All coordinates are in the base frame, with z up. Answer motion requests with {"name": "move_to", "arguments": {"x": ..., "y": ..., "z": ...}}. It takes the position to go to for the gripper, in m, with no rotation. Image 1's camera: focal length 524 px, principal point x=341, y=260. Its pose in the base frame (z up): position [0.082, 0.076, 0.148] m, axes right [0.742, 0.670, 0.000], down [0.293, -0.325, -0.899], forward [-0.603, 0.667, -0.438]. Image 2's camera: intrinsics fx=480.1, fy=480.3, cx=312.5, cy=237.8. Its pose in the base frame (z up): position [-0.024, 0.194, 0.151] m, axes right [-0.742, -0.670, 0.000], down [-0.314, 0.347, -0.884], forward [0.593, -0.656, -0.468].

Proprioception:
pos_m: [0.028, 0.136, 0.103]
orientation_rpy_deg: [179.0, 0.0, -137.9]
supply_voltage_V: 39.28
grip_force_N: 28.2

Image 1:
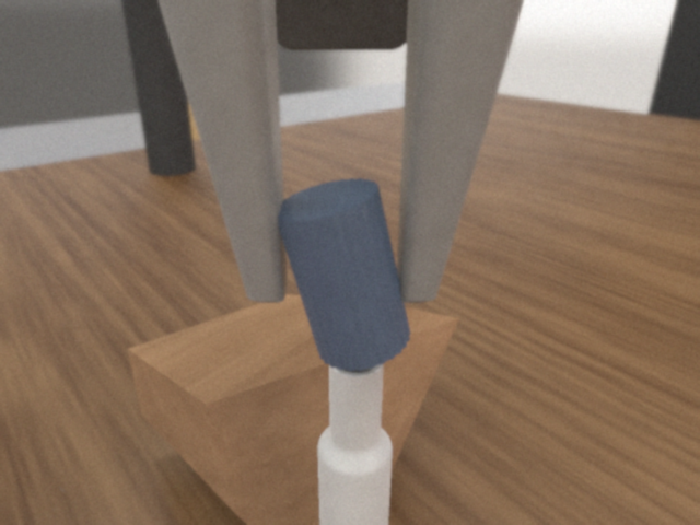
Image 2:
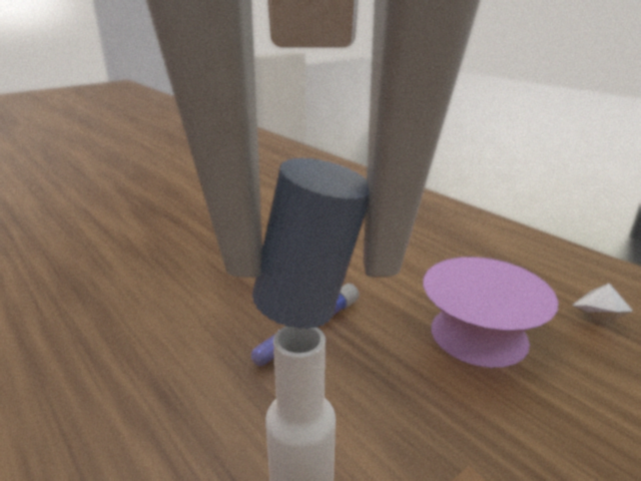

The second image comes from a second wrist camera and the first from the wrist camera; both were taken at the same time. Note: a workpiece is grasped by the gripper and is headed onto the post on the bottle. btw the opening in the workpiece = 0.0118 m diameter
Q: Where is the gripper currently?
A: [0.028, 0.136, 0.103]
